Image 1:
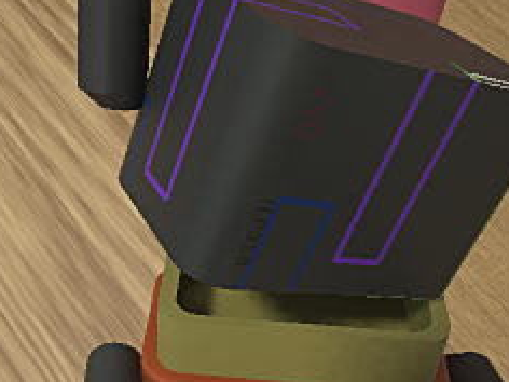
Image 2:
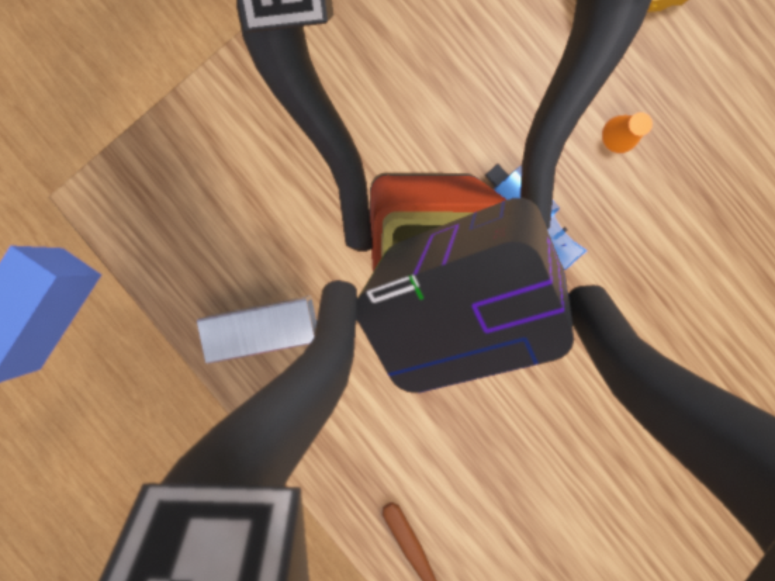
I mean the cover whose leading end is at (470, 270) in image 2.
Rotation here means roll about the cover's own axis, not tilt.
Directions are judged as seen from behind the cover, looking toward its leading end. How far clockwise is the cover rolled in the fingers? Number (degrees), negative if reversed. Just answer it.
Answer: -29
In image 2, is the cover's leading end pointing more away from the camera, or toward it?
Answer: Away
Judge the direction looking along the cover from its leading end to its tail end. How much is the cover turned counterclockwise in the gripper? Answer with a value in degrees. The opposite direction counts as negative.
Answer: -29
